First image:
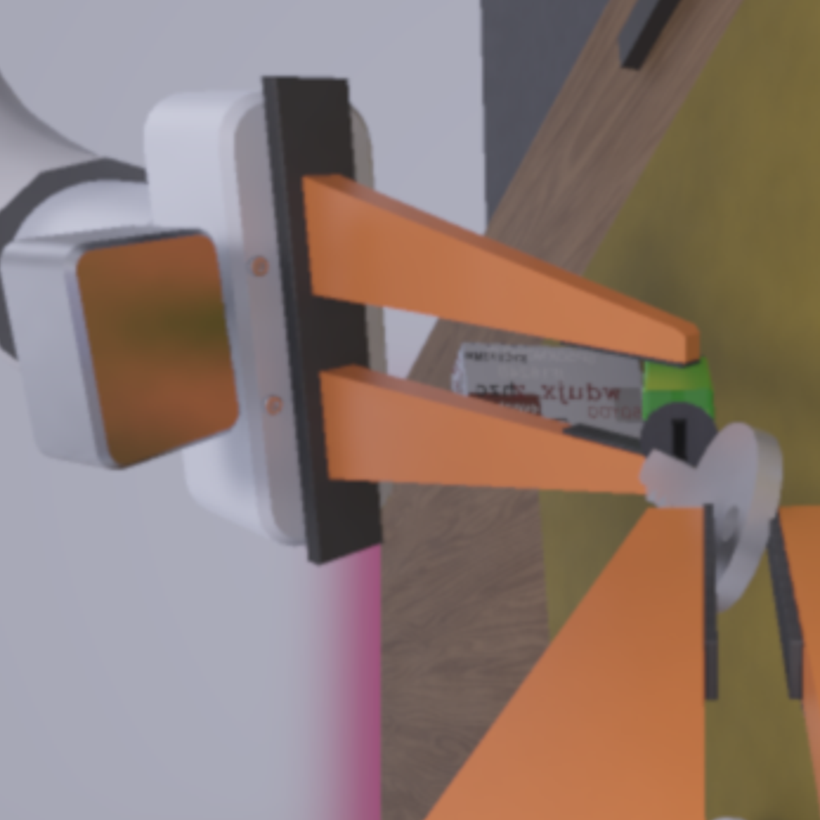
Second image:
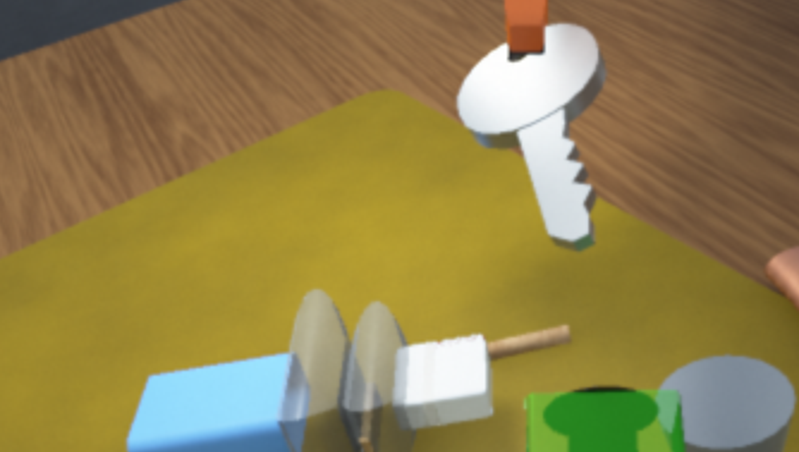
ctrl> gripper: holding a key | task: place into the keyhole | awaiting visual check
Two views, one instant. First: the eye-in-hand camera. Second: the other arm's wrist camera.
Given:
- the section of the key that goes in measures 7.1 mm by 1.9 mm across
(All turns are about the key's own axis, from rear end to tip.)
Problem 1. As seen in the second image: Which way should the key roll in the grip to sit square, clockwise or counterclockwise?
clockwise

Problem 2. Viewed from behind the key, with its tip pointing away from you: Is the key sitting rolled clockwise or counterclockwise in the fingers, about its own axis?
clockwise

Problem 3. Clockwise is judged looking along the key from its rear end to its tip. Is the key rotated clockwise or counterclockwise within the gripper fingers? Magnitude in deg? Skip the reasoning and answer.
clockwise, 21°

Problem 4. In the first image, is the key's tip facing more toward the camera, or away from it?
away
